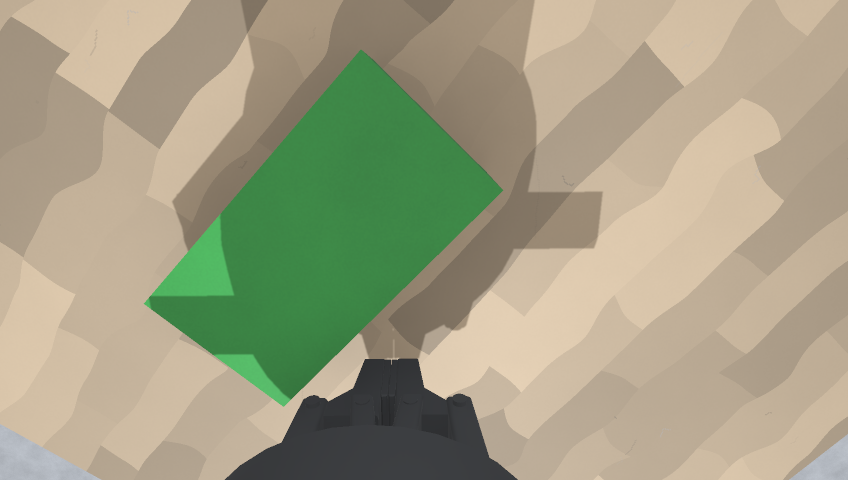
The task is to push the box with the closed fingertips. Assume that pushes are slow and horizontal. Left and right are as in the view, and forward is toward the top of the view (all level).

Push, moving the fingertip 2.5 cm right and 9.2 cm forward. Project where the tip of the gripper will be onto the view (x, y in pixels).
(465, 120)

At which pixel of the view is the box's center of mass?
(328, 232)

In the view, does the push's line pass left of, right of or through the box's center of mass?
Right of it

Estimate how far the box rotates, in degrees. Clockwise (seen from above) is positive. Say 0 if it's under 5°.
-22
